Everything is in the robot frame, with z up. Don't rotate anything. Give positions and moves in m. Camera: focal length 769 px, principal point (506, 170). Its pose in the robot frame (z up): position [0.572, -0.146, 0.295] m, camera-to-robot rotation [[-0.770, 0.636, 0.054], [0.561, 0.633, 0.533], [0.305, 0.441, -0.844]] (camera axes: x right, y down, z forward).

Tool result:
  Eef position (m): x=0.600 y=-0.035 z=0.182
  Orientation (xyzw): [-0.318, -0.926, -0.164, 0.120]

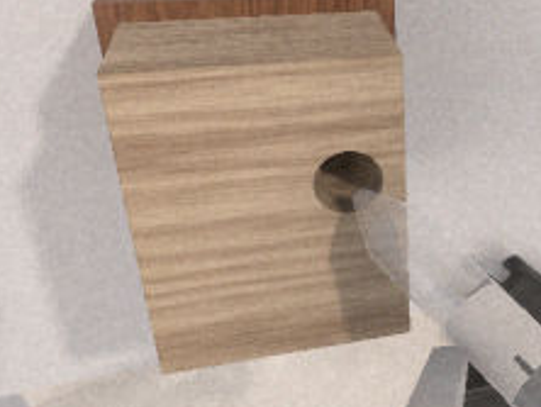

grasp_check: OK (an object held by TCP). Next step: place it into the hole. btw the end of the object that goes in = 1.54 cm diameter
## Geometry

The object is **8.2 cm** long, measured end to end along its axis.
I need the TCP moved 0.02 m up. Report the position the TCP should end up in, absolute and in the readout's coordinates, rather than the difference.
x=0.600 y=-0.035 z=0.202

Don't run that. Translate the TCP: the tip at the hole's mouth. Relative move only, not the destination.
x=0.000 y=-0.003 z=-0.002
